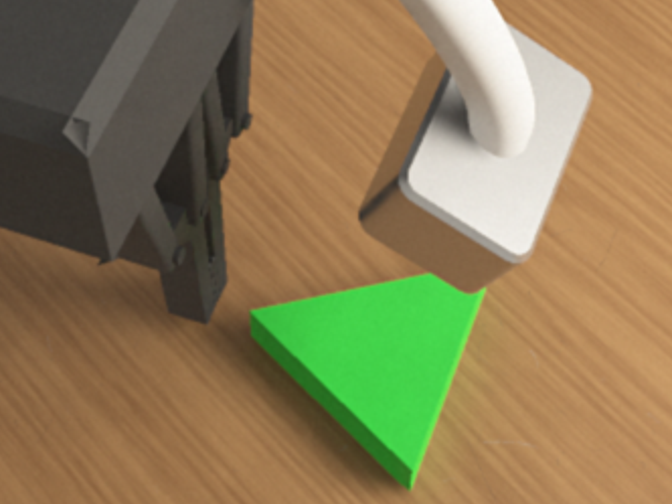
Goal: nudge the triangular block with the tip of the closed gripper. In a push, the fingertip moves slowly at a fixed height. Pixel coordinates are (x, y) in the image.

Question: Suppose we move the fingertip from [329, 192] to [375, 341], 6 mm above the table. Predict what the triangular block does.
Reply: It slides along with almost no turn.
